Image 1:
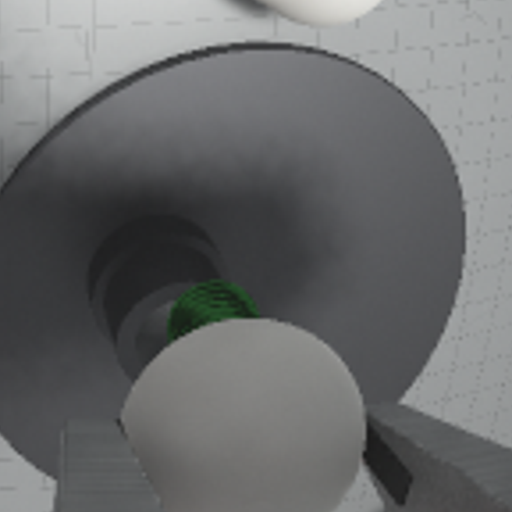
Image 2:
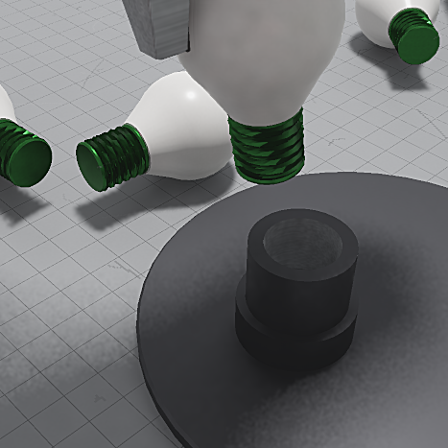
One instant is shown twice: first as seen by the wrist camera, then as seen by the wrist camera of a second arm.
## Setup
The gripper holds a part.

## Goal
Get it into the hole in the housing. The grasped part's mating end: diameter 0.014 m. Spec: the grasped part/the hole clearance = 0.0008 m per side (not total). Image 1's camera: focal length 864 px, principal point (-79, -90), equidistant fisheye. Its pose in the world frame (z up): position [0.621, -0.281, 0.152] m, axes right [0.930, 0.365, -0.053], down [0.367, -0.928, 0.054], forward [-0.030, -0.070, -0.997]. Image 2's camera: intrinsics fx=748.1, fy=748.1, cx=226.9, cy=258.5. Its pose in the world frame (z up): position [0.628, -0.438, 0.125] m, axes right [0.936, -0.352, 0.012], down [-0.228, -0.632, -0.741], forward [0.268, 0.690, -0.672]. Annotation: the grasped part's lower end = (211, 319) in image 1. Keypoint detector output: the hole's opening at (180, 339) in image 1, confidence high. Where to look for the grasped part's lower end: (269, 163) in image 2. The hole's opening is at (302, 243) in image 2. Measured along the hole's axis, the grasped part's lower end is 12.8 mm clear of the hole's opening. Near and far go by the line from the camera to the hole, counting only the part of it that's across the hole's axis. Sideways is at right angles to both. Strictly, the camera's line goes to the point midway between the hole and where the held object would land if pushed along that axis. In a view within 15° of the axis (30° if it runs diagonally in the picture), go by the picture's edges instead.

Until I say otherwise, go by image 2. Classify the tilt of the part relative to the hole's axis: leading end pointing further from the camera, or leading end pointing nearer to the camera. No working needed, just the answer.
Further

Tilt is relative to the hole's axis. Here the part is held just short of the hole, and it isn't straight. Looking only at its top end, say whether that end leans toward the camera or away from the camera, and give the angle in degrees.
Toward the camera, 5°

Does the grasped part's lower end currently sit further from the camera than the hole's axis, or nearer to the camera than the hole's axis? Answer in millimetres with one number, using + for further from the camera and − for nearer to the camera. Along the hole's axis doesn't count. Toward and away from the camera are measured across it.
7.9

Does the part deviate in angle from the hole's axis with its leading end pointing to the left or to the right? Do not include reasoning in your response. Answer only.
Right

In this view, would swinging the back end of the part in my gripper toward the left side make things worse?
Yes

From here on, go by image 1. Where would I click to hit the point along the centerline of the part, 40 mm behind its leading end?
(251, 483)

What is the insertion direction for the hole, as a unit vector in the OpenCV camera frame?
[0.05, -0.05, 1.00]

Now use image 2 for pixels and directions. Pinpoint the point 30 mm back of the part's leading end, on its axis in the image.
(256, 21)

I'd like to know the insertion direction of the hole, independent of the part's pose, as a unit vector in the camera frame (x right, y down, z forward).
[-0.01, 0.74, 0.67]

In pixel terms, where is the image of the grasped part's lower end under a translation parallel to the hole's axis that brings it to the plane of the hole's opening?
(266, 215)

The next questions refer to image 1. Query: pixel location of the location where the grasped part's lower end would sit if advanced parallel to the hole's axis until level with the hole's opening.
(192, 281)

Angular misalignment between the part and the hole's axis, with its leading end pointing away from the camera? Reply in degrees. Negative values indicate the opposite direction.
6

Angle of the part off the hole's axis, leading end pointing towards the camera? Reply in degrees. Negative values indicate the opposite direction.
-6

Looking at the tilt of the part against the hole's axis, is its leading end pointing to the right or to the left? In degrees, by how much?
Right, 6 degrees

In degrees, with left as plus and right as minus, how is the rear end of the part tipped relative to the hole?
+6°
